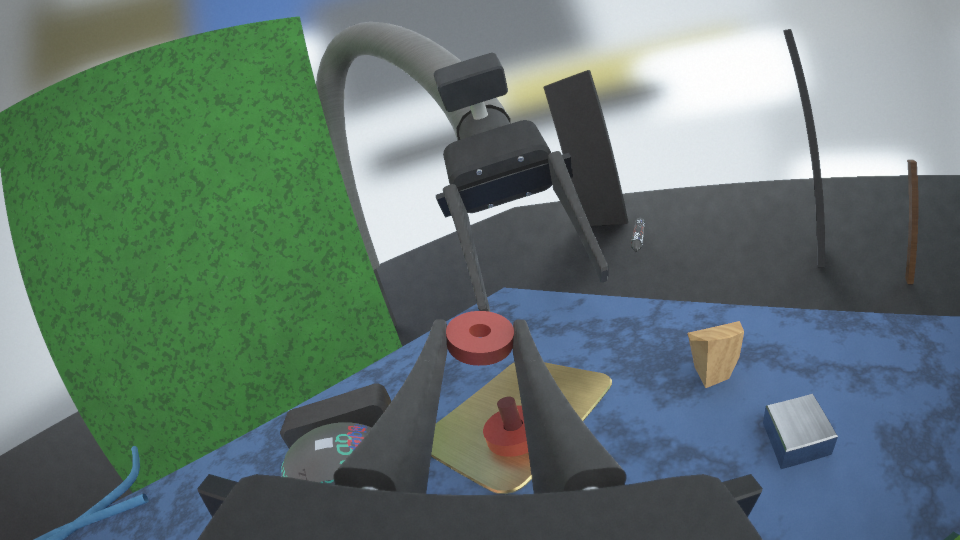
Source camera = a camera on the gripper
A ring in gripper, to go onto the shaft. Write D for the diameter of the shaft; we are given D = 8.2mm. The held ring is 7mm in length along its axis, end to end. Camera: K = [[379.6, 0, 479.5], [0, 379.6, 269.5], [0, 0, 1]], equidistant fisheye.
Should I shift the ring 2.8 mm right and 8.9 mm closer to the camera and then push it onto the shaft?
No. Swing the ring's tail end 14 deg left and 16 deg farther from the camera, pivoting on its lower end. Then make that move, and push it straight on.

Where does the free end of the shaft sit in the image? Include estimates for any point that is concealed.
(505,402)

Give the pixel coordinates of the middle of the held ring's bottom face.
(479,343)

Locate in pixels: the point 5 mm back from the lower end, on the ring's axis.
(479,334)

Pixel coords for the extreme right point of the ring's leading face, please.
(511,339)

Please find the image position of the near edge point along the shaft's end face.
(507,407)

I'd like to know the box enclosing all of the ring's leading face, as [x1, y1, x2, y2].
[447, 323, 513, 366]

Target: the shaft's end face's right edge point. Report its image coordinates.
(514,399)

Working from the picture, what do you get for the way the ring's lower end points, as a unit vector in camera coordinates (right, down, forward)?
[0.00, 0.87, 0.48]

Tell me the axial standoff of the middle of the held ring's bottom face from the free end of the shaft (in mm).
27.1 mm

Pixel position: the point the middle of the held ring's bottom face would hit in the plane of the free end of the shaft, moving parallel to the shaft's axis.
(496,393)

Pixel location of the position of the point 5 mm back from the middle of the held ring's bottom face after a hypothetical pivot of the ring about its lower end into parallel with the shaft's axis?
(476,333)
